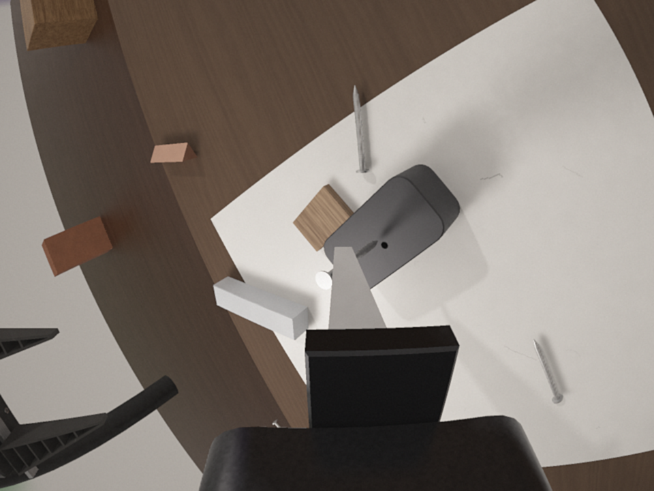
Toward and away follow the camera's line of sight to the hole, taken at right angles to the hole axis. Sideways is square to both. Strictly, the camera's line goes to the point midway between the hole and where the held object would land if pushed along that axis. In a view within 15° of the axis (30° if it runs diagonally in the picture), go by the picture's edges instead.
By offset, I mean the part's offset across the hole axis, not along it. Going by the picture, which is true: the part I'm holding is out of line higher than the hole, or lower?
higher
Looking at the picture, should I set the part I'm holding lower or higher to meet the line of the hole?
lower
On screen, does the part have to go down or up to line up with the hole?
Down
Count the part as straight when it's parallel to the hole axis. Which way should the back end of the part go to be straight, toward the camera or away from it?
Away from the camera, by 1.6°.
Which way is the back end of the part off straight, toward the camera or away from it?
Toward the camera, by 1.6°.
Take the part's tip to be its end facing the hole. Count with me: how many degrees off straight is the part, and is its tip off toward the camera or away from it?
1.6 degrees, away from the camera.
